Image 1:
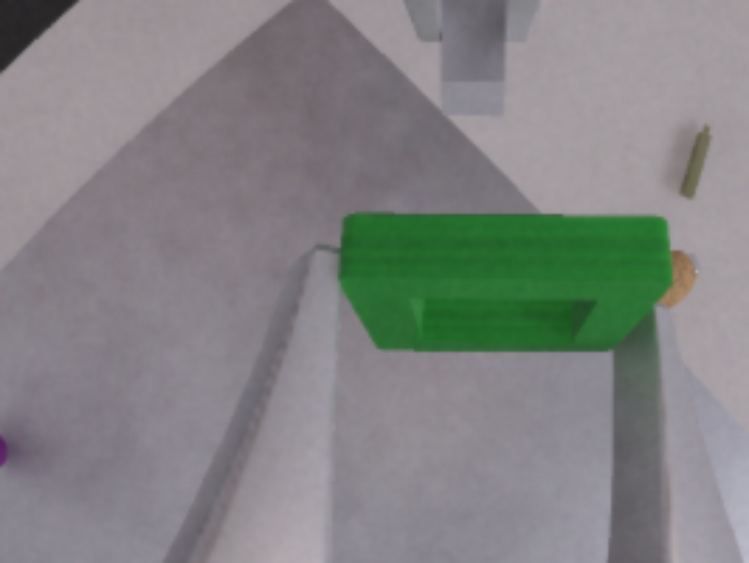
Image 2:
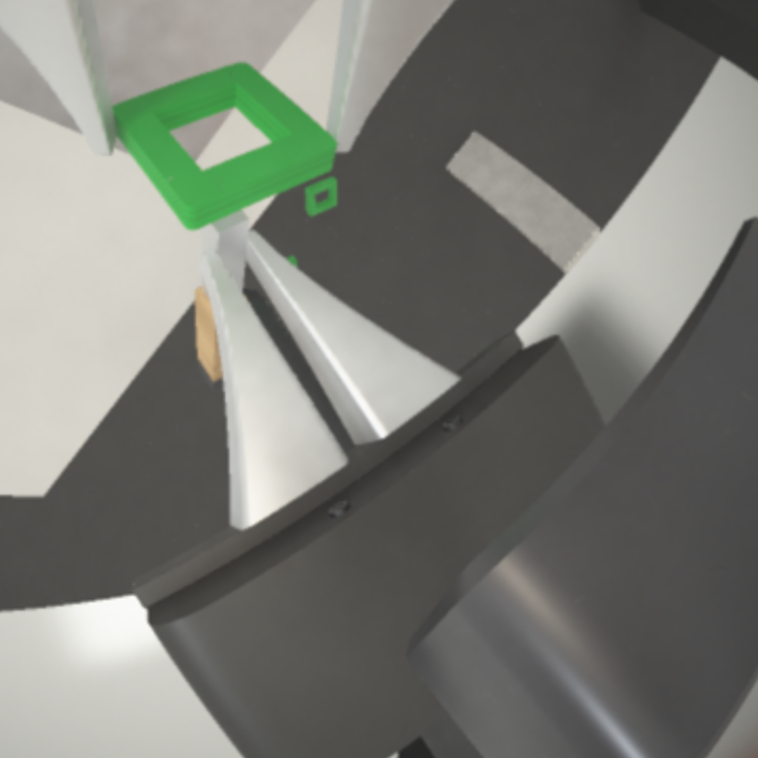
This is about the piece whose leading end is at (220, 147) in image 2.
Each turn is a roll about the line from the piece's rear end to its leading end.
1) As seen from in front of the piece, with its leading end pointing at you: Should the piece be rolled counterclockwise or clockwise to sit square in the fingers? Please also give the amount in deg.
Counterclockwise, 31.1°
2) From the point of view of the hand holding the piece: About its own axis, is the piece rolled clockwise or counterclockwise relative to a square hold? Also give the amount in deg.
Counterclockwise, 31.1°
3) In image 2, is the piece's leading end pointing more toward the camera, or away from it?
Away
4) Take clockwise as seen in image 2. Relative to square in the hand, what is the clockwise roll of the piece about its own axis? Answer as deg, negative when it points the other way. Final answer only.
-31.1
